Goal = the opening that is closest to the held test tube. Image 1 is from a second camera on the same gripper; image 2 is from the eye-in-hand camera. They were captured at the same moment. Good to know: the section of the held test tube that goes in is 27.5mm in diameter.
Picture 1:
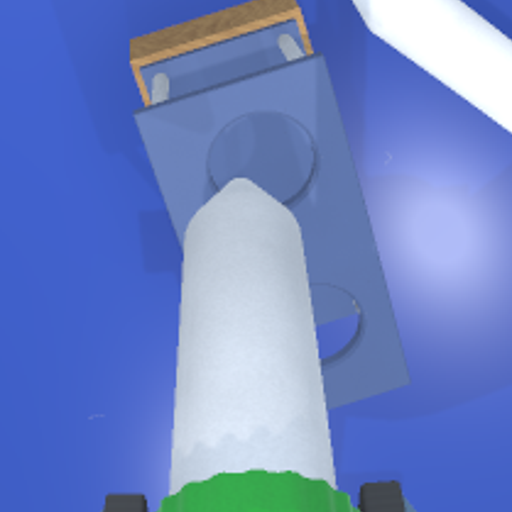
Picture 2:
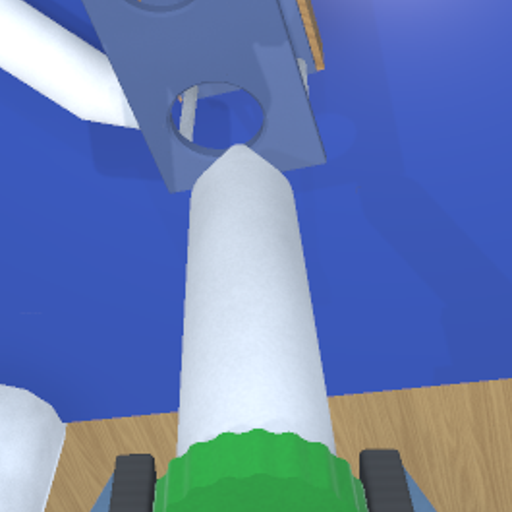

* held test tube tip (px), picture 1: (240, 188)
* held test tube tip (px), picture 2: (239, 154)
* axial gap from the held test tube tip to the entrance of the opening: 15 mm
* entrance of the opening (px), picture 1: (263, 165)
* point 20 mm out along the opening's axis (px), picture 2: (213, 165)
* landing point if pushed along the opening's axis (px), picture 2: (240, 121)
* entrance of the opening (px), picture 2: (216, 123)
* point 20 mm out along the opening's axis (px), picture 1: (271, 191)
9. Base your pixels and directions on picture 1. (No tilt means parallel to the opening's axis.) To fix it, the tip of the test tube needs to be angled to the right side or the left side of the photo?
It needs to be angled to the left side.
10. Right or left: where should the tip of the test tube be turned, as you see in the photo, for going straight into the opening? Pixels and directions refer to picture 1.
left
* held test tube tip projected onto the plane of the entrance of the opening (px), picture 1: (236, 168)
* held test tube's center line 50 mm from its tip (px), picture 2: (245, 265)
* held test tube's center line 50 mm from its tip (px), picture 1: (246, 309)
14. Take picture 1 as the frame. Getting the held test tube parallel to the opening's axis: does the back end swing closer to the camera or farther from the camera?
closer
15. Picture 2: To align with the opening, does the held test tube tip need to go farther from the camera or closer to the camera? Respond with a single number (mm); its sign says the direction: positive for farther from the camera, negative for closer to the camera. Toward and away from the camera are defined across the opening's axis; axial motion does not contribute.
1
